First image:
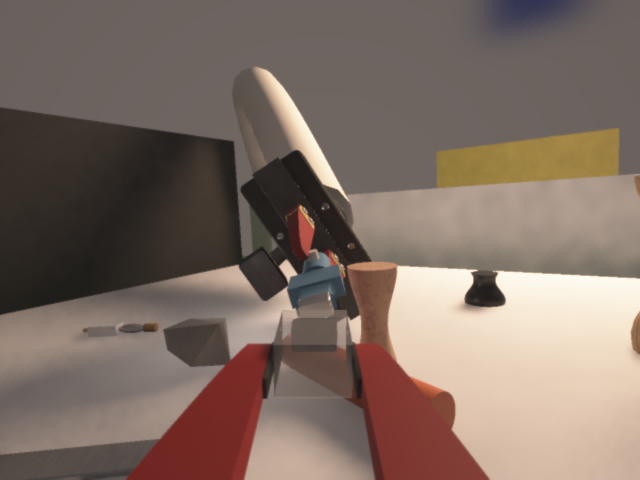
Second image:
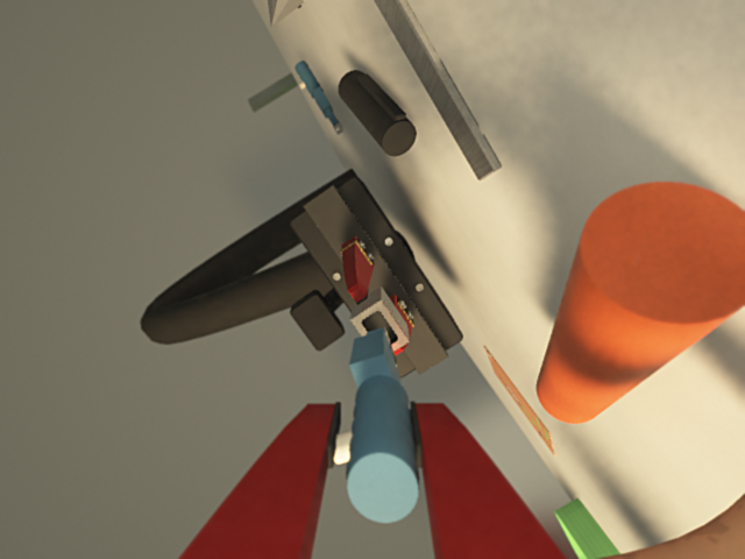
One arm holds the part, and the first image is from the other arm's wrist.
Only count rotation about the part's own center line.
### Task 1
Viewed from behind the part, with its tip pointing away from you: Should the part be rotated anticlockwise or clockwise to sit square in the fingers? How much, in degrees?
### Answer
Clockwise, 17.9°
